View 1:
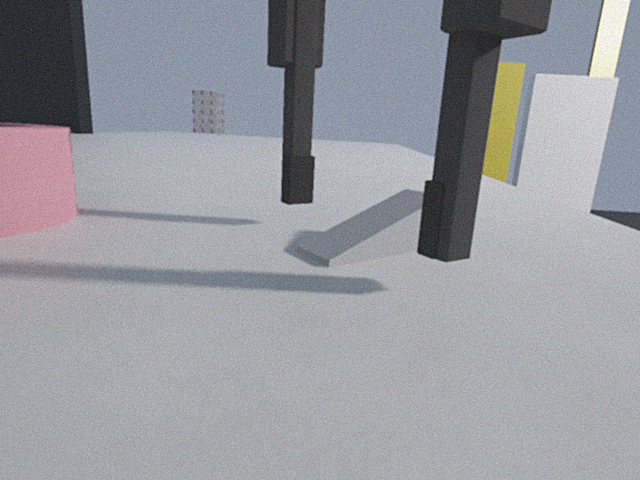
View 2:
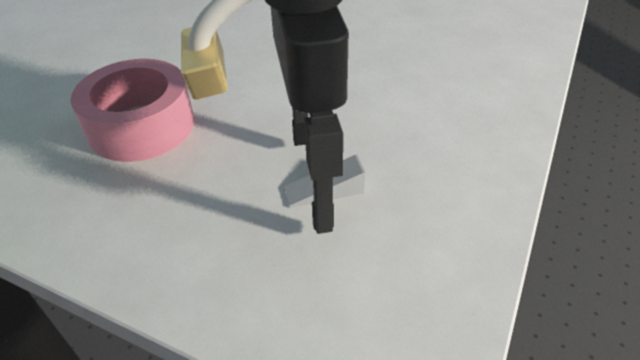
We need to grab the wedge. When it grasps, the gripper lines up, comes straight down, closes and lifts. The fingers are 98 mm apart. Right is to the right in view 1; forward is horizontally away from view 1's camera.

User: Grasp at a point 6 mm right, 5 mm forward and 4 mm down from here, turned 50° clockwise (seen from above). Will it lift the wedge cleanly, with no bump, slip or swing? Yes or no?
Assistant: No
